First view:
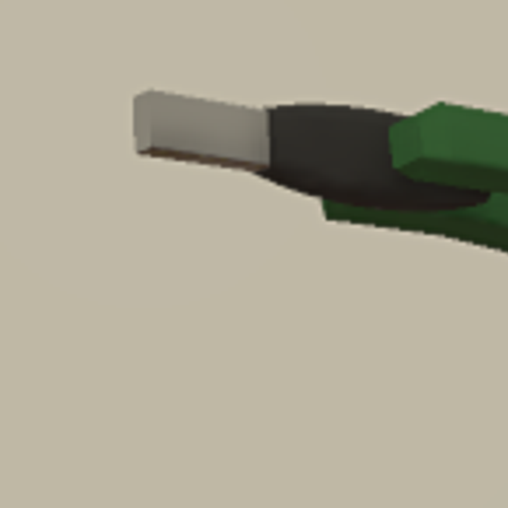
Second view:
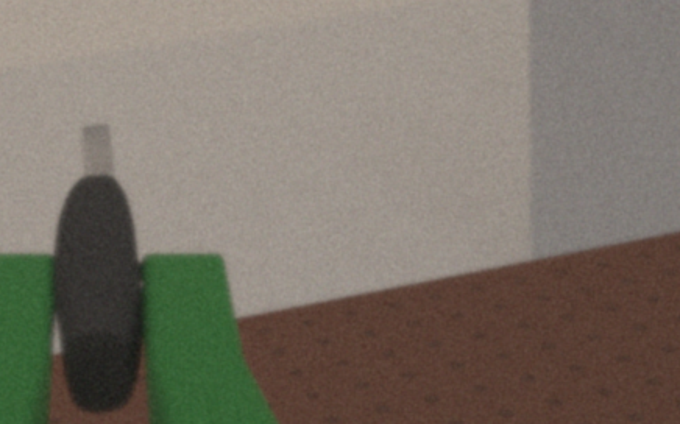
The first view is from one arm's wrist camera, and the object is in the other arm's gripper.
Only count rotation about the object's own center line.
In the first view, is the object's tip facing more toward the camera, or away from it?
Toward
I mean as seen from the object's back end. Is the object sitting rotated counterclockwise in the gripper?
Yes
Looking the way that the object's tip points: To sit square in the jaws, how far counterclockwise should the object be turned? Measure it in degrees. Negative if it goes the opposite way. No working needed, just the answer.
-6.1
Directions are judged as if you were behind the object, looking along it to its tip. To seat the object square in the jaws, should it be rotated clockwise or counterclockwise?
Clockwise
